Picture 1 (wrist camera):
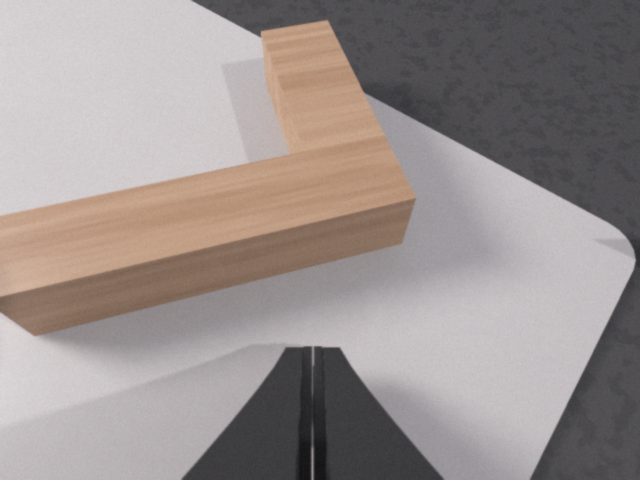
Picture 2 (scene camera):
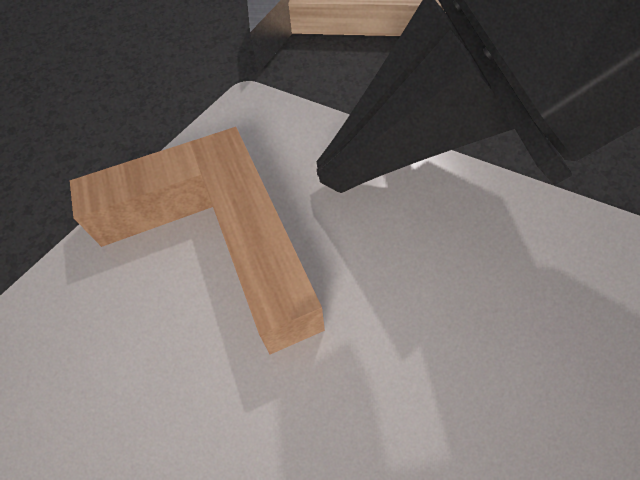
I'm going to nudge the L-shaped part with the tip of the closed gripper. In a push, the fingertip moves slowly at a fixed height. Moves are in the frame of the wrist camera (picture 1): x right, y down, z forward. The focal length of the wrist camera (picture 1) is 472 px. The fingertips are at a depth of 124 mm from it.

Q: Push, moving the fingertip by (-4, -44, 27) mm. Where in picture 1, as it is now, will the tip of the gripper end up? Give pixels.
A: (300, 211)

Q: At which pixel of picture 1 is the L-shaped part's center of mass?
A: (255, 183)

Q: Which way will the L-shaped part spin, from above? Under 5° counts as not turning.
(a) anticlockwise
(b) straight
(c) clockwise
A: a
